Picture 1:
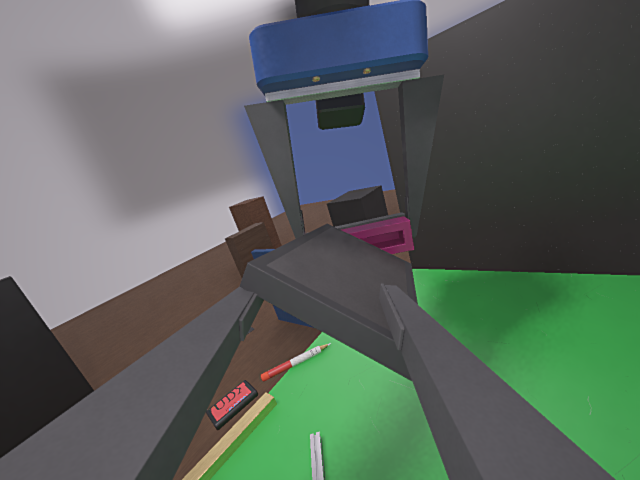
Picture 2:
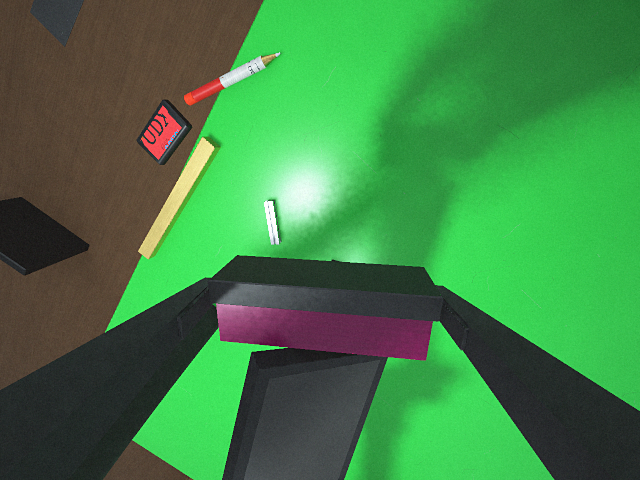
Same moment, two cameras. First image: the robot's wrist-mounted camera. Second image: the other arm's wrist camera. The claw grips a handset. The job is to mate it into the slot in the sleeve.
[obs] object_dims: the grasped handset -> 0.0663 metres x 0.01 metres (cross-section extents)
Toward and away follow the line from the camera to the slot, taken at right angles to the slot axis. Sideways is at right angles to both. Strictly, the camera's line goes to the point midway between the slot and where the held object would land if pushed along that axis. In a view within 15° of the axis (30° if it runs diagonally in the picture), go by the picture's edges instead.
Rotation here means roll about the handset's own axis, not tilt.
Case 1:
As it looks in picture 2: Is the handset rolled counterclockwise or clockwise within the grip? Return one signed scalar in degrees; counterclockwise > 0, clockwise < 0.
+20.5
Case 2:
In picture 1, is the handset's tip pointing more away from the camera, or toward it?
away
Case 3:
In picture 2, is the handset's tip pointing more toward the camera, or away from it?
toward
